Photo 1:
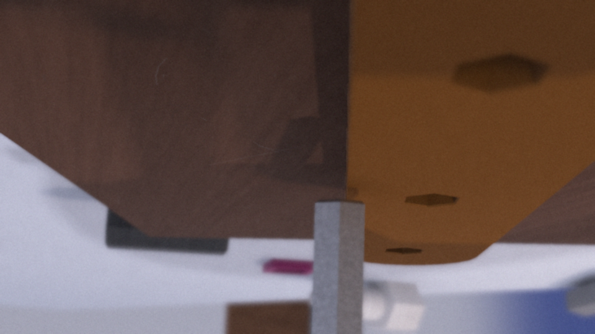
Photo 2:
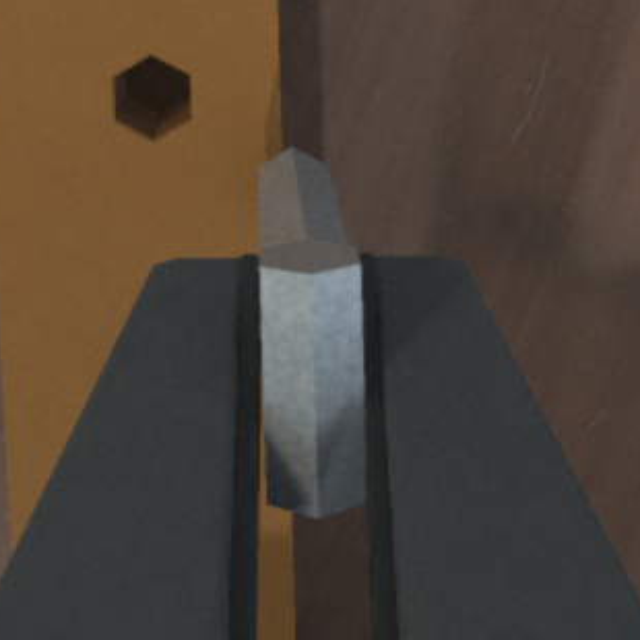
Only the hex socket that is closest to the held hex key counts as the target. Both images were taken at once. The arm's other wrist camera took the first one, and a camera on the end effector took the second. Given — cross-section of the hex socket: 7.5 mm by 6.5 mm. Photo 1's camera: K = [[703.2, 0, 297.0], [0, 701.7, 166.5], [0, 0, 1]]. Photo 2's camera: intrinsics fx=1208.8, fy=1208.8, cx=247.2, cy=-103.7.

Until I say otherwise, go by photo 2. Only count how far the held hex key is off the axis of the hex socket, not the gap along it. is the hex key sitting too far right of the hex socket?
yes

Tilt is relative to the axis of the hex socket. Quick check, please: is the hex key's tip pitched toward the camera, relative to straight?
No

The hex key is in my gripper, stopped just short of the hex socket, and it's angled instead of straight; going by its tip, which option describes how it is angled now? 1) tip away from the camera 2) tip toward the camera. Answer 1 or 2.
1

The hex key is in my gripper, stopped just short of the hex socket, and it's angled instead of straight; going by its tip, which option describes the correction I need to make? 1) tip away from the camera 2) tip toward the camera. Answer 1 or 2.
2

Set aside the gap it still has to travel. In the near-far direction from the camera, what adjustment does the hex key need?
Move it nearer the camera.

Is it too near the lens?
No
